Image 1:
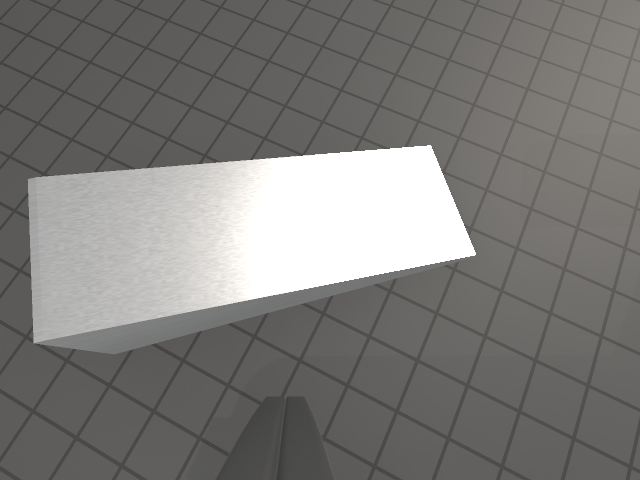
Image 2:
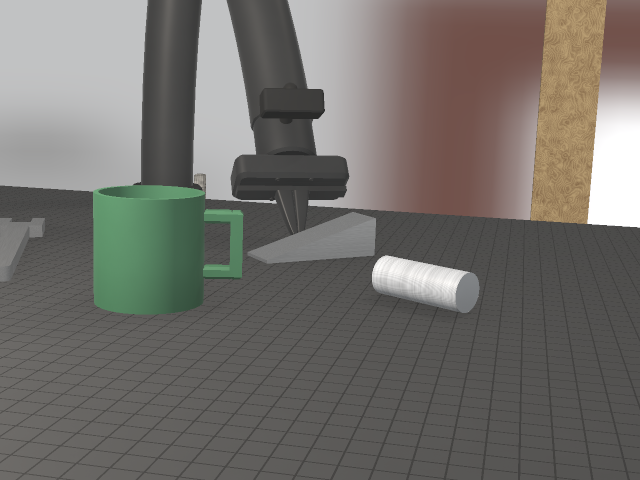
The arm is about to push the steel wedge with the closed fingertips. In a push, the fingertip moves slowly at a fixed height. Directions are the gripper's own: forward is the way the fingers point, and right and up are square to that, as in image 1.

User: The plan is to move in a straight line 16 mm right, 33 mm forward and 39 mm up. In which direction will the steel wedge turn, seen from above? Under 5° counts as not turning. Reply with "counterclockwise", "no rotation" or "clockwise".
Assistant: counterclockwise
